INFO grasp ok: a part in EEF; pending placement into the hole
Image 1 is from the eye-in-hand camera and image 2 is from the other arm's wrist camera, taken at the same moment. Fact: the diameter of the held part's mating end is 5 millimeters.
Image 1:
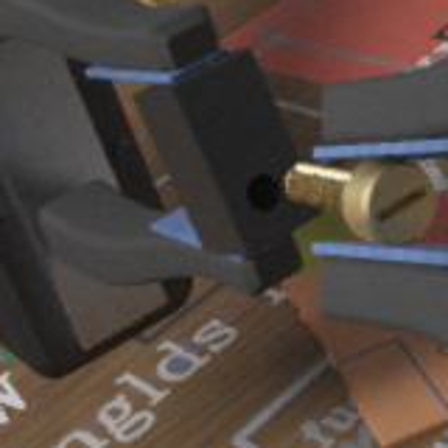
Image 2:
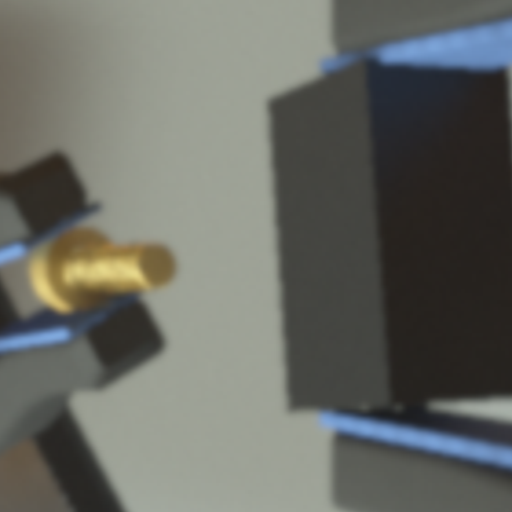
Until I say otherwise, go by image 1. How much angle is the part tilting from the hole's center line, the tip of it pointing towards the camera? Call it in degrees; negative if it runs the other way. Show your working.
If it were straight, the part would be seen about 29° from end-on
It's seen about 30° from end-on
Its rear end leans 30 - 29 = 1° farther from the camera, so its tip points closer to the camera
Answer: +1
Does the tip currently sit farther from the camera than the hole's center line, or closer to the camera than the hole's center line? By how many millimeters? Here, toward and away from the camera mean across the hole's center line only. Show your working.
Image 1: tip at (302, 182), hole at (263, 193)
Image 2: tip at (157, 266), hole at (333, 183)
Let g be the gap along the axis, d the offset away from image 1's camera, and s the offset downward in image 1
s ≈ -1.4 mm
In image 1 it looks 4.8 mm out along the axis: 0.45 g + 0.89 d + 0.01 s = 4.8
In image 2 it looks 19.6 mm out along the axis: 0.55 g - 0.82 d + 0.15 s = 19.6
Solving: g = 25.1 mm, d = -7.3 mm
Answer: closer, 7.3 mm
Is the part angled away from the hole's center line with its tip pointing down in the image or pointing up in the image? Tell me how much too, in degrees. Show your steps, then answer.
Tip at (302, 182)
20 mm back along its center line: (390, 201)
If it were straight, that would be at (390, 180)
The difference has a component of 21.1 px down in the image
At about 9.17 px/mm, that's 21.1 / 9.17 = 2.3 mm
Its rear end leans asin(2.3 / 20) = 7° that way, so its tip points up in the image
Answer: up, 7°
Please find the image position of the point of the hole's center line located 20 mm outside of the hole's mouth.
(332, 193)
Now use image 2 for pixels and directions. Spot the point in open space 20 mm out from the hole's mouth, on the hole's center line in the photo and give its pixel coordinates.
(228, 216)
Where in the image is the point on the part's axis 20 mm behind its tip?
(75, 268)
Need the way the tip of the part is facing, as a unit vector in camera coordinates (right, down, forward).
[0.47, -0.02, -0.88]
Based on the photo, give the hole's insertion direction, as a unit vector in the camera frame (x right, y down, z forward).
[0.42, -0.13, -0.90]
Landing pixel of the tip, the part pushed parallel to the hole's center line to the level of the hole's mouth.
(279, 232)
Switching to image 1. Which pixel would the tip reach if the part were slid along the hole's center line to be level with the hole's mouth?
(218, 184)
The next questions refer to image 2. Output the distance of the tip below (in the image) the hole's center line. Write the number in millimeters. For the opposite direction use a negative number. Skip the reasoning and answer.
+2.8
